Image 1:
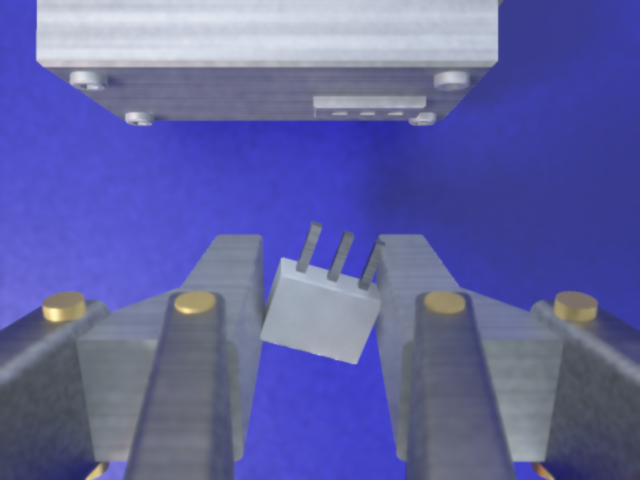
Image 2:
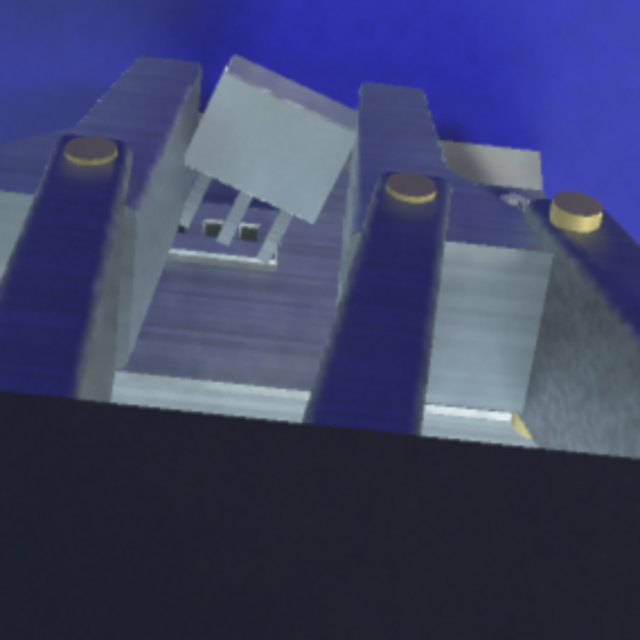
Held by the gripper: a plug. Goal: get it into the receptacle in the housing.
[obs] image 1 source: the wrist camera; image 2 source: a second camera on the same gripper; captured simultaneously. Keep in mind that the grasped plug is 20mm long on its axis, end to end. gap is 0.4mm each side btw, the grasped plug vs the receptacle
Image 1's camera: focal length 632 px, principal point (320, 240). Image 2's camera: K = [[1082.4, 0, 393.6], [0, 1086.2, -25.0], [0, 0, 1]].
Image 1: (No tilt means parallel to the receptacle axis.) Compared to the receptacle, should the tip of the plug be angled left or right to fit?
Left.
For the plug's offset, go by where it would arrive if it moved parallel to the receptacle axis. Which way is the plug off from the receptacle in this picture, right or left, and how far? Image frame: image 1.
Left, 3 mm
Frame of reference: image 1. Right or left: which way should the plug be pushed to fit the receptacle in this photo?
It should be pushed to the right.
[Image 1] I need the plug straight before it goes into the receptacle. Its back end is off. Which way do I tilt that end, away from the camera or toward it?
Toward the camera.
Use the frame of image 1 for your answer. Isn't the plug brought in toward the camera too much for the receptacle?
Yes
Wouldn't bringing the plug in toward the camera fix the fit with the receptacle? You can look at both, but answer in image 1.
No
